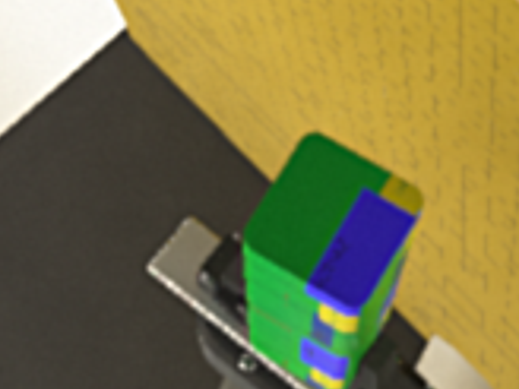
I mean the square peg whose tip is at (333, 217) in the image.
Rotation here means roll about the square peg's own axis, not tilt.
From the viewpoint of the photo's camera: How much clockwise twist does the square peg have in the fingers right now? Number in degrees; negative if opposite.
-7
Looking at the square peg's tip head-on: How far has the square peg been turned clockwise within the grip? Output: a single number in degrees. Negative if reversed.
-7
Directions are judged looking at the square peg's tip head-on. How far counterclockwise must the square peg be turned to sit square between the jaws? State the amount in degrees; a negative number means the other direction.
-7
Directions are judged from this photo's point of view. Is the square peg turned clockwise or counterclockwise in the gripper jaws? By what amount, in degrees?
counterclockwise, 7°
